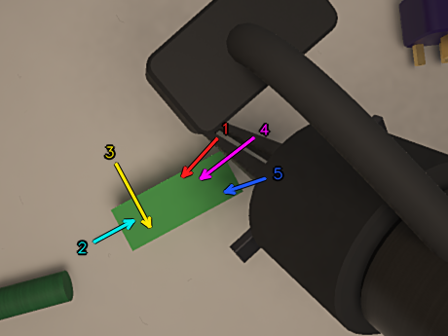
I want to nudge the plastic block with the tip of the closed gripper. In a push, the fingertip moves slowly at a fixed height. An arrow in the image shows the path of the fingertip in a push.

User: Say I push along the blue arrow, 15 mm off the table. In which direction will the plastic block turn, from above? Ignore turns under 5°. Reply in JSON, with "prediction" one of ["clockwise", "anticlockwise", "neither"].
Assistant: {"prediction": "neither"}
